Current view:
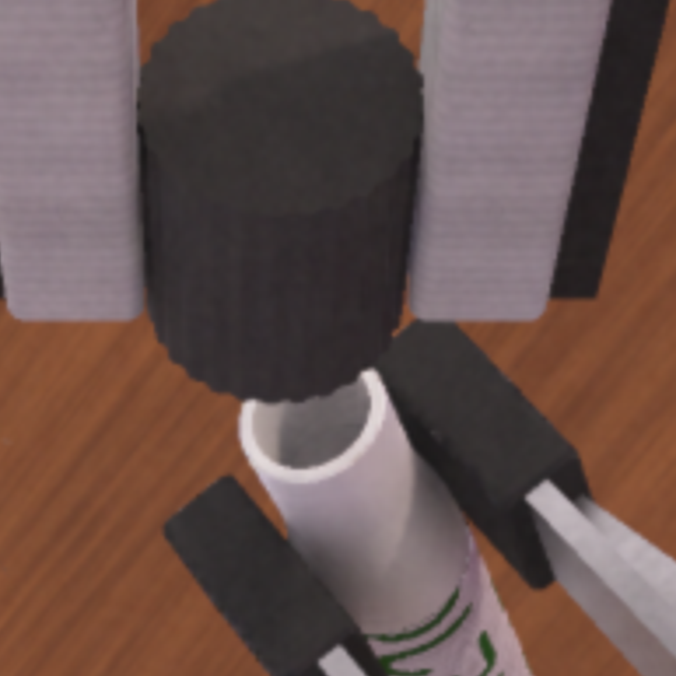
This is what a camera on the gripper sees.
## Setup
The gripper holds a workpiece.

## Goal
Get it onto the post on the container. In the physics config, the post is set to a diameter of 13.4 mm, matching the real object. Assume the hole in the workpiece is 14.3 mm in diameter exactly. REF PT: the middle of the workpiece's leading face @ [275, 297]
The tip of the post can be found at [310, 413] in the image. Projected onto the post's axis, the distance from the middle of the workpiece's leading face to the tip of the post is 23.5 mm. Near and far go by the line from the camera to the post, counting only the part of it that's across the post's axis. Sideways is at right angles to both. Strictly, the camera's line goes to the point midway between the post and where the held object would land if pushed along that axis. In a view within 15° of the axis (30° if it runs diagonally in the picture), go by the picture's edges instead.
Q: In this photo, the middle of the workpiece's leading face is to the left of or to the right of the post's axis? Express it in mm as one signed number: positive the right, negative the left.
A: 1.7

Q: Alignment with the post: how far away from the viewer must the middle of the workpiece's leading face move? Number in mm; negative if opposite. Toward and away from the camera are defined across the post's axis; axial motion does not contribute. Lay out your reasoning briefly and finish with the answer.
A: Leading end at [275, 297], post at [310, 413]
Gap along the axis ≈ 23.5 mm
Pushed straight on, it lands at [354, 454]
Its miss has a component of 57.3 px toward the viewer
Scale that way ≈ 9.62 px/mm
Offset = 57.3 / 9.62 = 6.0 mm
Final answer: 6.0

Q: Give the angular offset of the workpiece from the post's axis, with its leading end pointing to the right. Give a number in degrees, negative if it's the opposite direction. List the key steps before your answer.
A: Leading end at [275, 297]
20 mm back along its center line: [280, 100]
If it were straight, that would be at [188, 125]
The difference has a component of 93.8 px to the right
At about 15.12 px/mm, that's 93.8 / 15.12 = 6.2 mm
Its back end leans asin(6.2 / 20) = 18° that way, so its leading end points to the left
Final answer: -18
